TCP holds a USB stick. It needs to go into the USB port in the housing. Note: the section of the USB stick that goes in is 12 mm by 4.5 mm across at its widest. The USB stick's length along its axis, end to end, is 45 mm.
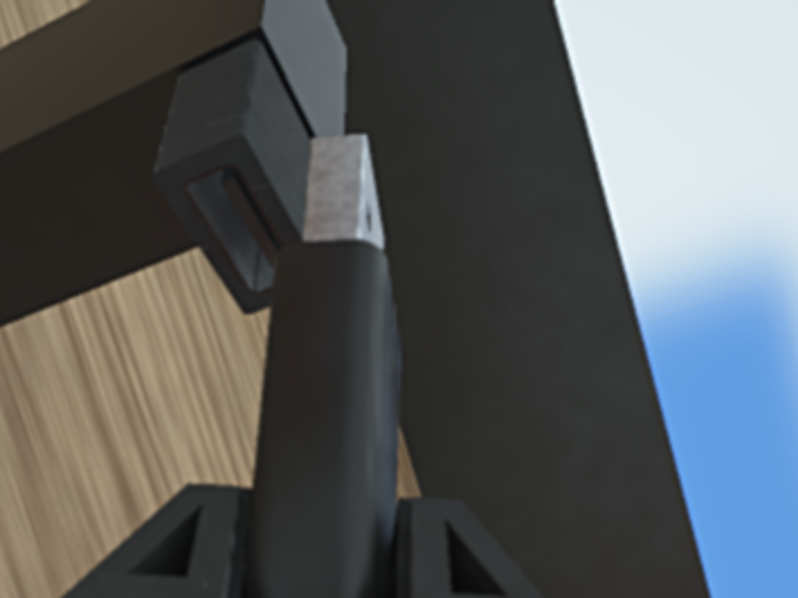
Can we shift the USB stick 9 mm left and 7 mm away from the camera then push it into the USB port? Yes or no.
No. Swing the USB stick's back end 14 deg toward the camera, pivoting on its tip. Roll it 16 deg counterclockwise, as seen from its back end. Then make that move, and push it straight in.
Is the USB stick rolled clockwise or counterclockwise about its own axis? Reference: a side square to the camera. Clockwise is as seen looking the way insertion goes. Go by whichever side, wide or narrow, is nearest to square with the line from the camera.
Counterclockwise
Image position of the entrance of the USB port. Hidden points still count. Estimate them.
(244, 232)
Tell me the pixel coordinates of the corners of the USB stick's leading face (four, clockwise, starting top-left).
(310, 136), (366, 131), (383, 238), (335, 241)
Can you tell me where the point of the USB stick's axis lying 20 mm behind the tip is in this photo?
(337, 387)
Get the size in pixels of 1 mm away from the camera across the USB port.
9.5
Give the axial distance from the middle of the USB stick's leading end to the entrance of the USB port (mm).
3 mm
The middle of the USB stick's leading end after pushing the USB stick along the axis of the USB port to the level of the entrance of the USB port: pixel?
(349, 174)
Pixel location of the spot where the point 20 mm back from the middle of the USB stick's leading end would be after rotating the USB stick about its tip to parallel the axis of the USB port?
(346, 342)
